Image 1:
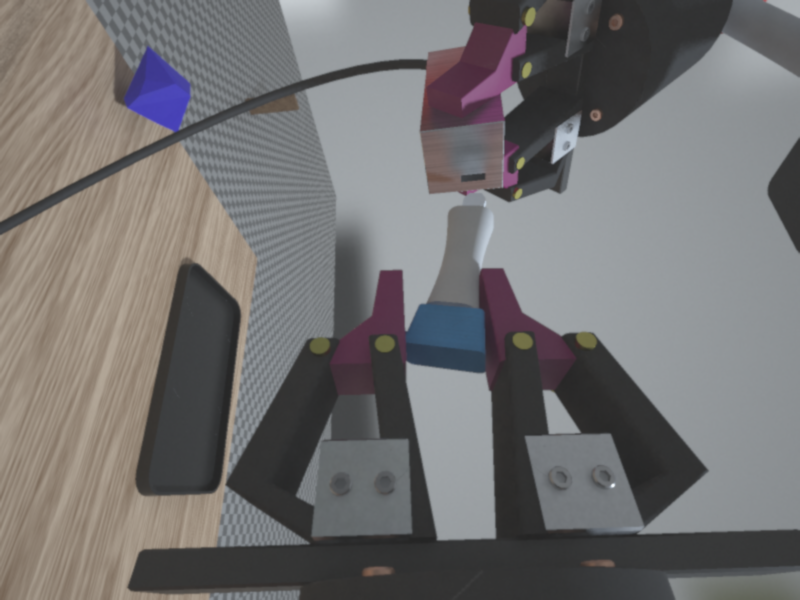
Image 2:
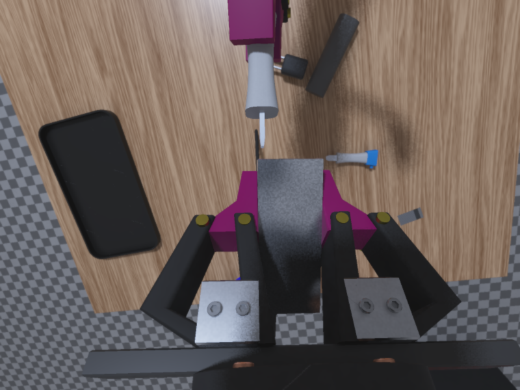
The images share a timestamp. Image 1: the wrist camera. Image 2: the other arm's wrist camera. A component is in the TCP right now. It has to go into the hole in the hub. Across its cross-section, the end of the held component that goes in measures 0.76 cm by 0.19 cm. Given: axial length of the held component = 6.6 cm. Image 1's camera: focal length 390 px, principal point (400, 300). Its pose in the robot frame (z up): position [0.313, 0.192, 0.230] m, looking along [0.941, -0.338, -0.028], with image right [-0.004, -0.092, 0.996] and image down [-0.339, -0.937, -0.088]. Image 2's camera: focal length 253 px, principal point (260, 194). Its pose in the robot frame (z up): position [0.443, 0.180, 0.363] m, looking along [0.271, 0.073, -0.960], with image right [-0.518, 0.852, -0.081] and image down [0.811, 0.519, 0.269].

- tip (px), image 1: (475, 194)
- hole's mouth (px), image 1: (473, 177)
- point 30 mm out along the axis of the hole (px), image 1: (475, 236)
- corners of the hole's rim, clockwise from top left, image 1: (460, 175), (485, 172), (485, 179), (461, 182)
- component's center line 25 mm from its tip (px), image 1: (465, 244)
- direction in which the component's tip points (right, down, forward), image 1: [0.24, -0.80, 0.56]
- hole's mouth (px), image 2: (270, 159)
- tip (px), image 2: (262, 147)
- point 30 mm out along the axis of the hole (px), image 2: (270, 84)
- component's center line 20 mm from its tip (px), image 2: (261, 99)
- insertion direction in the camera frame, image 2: [0.01, 0.99, 0.13]
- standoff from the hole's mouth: 4.9 mm
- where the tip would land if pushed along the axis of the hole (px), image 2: (262, 159)
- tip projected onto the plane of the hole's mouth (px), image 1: (475, 185)

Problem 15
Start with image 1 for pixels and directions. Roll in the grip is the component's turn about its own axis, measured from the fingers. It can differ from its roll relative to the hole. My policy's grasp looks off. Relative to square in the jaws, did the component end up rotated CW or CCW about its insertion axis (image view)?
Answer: CCW

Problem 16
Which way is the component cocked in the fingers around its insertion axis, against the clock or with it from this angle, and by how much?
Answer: Against the clock, 11°

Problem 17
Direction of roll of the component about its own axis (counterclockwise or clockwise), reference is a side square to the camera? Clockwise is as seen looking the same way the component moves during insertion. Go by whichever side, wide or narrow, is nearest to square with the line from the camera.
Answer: counterclockwise

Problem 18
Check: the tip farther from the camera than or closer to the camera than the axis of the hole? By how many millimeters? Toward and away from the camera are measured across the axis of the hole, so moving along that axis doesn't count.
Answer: 3.4 mm farther

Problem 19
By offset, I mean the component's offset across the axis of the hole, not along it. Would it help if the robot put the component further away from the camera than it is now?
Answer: No

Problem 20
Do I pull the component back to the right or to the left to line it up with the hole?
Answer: left

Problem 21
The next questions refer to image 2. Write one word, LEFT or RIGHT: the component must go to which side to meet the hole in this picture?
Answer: RIGHT

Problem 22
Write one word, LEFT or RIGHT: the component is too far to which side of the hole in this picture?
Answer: LEFT

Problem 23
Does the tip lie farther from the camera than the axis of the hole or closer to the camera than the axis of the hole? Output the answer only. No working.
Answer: closer

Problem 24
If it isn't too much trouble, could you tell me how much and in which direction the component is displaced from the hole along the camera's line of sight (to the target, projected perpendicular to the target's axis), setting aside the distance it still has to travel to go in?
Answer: 0.9 mm toward the camera
